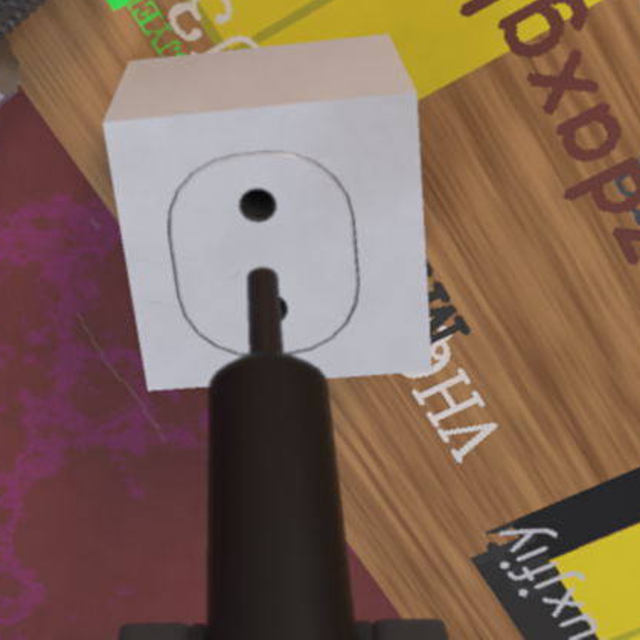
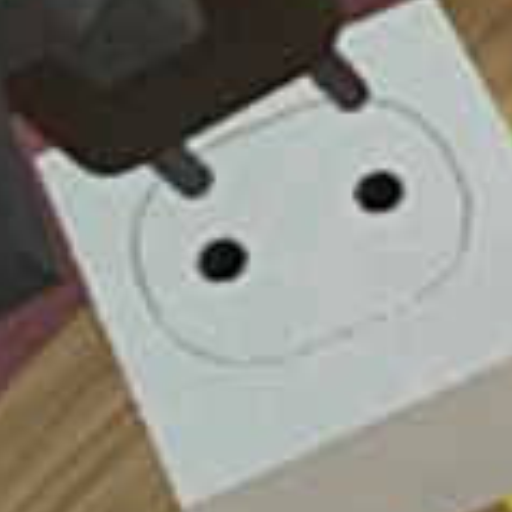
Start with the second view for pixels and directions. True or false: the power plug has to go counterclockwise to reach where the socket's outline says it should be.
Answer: True.
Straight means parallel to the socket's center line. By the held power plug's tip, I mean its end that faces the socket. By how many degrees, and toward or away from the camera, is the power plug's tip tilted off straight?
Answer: 3 degrees, away from the camera.
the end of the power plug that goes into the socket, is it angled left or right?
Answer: right
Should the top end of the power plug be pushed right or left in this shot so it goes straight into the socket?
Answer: Right.
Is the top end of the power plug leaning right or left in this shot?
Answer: Left.
